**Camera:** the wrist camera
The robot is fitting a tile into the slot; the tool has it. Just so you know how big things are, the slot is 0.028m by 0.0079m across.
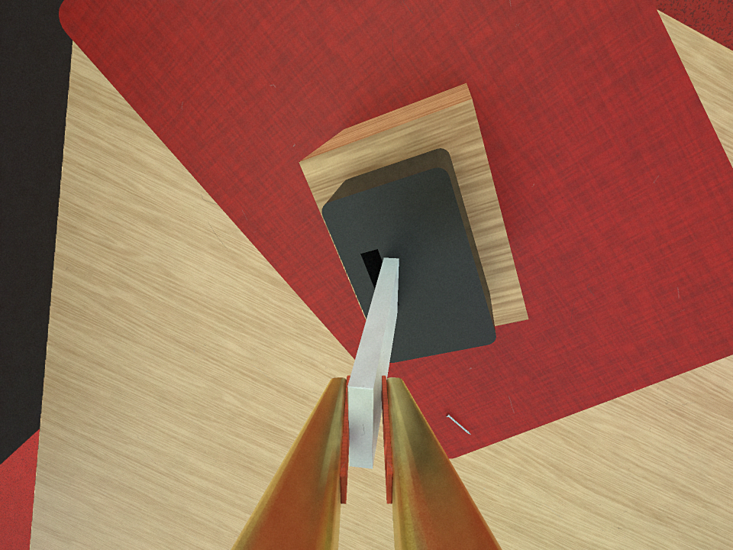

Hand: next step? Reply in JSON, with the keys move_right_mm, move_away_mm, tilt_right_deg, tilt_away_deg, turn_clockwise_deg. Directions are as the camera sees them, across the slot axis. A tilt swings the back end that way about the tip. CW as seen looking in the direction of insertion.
{"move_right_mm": -5.1, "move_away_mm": -1.1, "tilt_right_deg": -1, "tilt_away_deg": 3, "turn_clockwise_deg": -20}

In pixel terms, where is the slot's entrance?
(380, 279)

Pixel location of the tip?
(390, 286)

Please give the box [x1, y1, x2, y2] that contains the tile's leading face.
[382, 257, 399, 314]

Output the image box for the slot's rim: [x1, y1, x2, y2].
[360, 248, 399, 308]

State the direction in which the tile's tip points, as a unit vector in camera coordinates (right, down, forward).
[0.14, -0.40, 0.90]

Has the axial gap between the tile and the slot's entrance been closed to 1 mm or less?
yes

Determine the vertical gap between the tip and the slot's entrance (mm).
1 mm

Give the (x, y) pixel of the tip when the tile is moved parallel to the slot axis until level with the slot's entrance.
(391, 285)

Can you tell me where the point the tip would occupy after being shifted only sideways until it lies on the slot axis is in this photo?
(379, 281)
